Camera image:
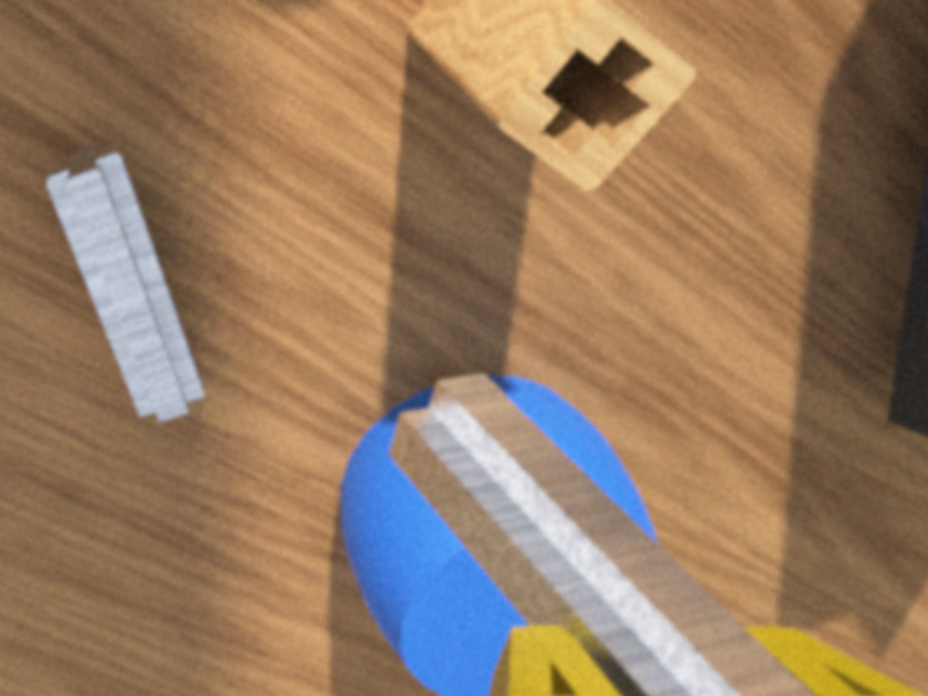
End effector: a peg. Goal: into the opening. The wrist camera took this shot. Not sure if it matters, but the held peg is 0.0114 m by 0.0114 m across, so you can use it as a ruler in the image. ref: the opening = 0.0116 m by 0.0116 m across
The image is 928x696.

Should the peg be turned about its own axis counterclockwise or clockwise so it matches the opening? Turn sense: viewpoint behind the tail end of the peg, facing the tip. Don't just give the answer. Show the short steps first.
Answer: Across its tip, its midline runs from (428, 462) to (455, 378)
Matched to the opening, that would run from (408, 461) to (476, 380)
So it's rolled about 29° counterclockwise
So: Clockwise

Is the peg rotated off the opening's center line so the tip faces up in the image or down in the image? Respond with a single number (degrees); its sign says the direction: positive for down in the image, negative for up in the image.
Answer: -3

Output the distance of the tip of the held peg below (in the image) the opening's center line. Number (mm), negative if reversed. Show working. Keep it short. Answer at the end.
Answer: Tip at (441, 422), opening at (596, 99)
Gap along the axis ≈ 30.2 mm
Pushed straight in, it lands at (372, 285)
Its miss has a component of 187.9 px down in the image
Scale that way ≈ 8.69 px/mm
Offset = 187.9 / 8.69 = 21.6 mm
So: 21.6

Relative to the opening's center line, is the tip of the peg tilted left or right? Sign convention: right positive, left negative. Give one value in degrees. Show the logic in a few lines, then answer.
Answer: Tip at (441, 422)
30 mm back along its center line: (642, 641)
If it were straight, that would be at (552, 638)
The difference has a component of 103.8 px right
At about 12.69 px/mm, that's 103.8 / 12.69 = 8.2 mm
Its tail end leans asin(8.2 / 30) = 16° that way, so its tip points left
So: -16

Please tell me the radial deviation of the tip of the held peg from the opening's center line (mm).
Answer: 30.3 mm
